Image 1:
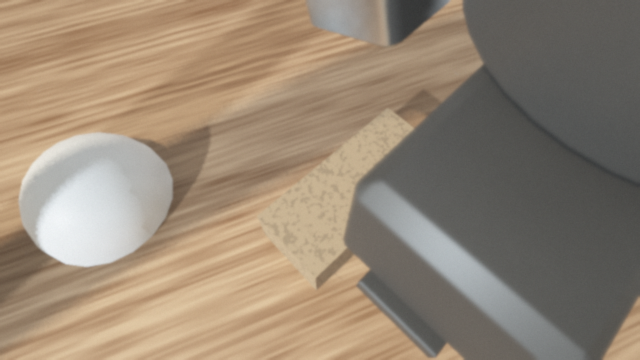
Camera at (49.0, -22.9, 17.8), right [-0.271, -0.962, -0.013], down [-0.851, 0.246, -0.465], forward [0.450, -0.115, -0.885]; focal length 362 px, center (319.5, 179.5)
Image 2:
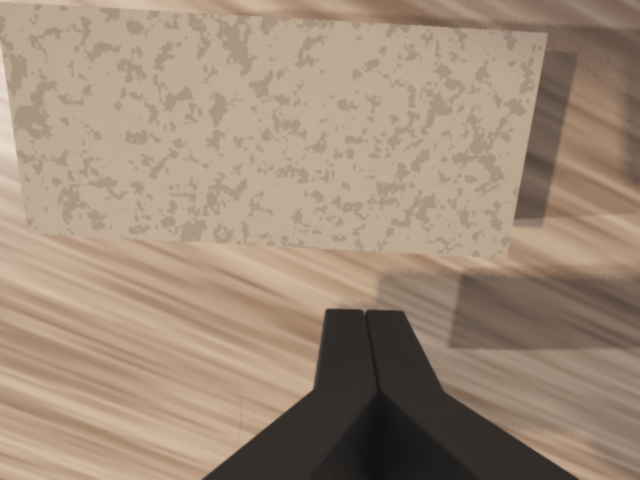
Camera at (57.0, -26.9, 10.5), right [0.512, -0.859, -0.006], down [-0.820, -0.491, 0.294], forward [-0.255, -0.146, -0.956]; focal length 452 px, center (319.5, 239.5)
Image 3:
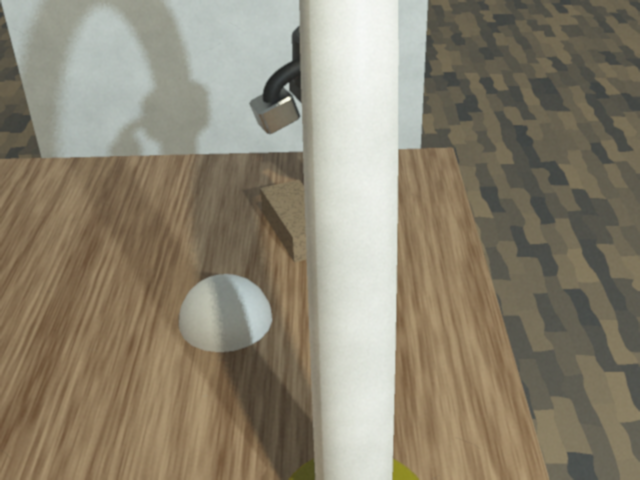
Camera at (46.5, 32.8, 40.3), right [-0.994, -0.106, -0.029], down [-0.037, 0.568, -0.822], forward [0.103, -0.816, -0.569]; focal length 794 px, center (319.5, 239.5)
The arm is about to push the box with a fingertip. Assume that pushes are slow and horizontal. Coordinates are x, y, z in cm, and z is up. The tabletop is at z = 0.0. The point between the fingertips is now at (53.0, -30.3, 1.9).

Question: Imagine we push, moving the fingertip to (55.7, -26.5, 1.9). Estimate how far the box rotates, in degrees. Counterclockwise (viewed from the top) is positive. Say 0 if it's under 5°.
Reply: 0

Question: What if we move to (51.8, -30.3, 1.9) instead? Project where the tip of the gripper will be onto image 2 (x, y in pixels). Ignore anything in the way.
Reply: (333, 394)
